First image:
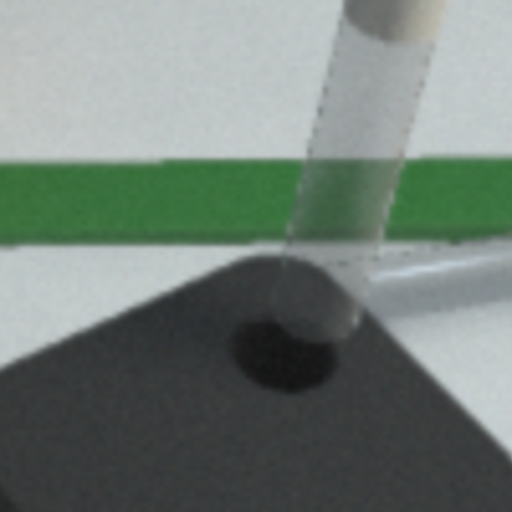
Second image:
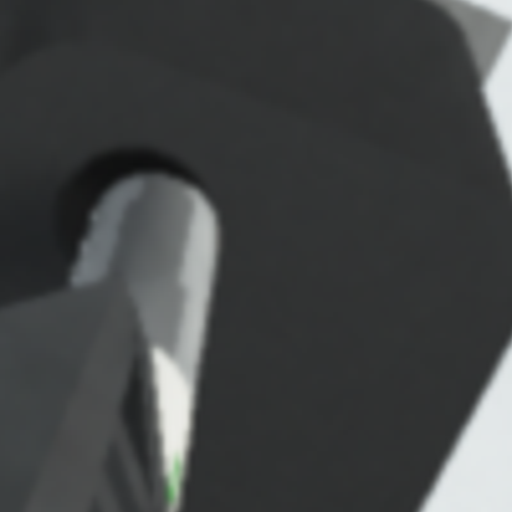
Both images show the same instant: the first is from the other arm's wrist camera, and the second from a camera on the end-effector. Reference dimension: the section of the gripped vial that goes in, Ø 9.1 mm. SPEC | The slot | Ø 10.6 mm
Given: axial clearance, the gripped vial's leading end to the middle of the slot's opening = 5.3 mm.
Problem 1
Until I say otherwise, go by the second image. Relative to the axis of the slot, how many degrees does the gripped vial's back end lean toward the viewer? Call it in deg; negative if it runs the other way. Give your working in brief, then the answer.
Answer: Tip at (155, 233)
10 mm back along its center line: (144, 275)
If it were straight, that would be at (155, 293)
The difference has a component of 16.7 px toward the viewer
At about 13.46 px/mm, that's 16.7 / 13.46 = 1.2 mm
Its back end leans asin(1.2 / 10) = 7° that way, so its tip points away from the viewer
=> 7

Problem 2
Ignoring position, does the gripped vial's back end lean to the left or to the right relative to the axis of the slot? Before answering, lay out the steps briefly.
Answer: Tip at (155, 233)
10 mm back along its center line: (144, 275)
If it were straight, that would be at (155, 293)
The difference has a component of 10.8 px to the left
At about 14.76 px/mm, that's 10.8 / 14.76 = 0.7 mm
Its back end leans asin(0.7 / 10) = 4° that way, so its tip points to the right
=> left

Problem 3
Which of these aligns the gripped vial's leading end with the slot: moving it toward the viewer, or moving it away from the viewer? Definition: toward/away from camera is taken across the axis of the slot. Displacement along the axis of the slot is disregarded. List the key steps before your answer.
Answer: The second image: tip at (155, 233), slot at (132, 220)
The first image: tip at (313, 317), slot at (283, 351)
Let g be the gap along the axis, d the offset away from the second image's camera, and s the offset to the right in the second image
s ≈ 1.6 mm
In the second image it looks 0.8 mm out along the axis: 0.4 g + 0.92 d - 0.01 s = 0.8
In the first image it looks 4.3 mm out along the axis: 0.69 g - 0.69 d - 0.22 s = 4.3
Solving: g = 5.3 mm, d = -1.4 mm
=> away

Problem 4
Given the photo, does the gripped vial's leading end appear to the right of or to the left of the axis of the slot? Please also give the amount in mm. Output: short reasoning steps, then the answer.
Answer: Tip at (155, 233), slot at (132, 220)
Gap along the axis ≈ 5.3 mm
Pushed straight in, it lands at (154, 203)
Its miss has a component of 22.2 px to the right
Scale that way ≈ 13.62 px/mm
Offset = 22.2 / 13.62 = 1.6 mm
=> right, 1.6 mm
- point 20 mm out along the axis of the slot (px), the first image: (323, 215)
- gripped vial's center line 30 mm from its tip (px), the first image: (378, 67)
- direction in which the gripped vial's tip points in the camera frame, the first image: [-0.10, 0.70, 0.71]
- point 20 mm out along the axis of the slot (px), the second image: (130, 342)
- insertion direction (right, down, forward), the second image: [0.00, -0.52, 0.85]
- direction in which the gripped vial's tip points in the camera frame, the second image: [0.07, -0.41, 0.91]
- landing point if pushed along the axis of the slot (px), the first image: (302, 351)
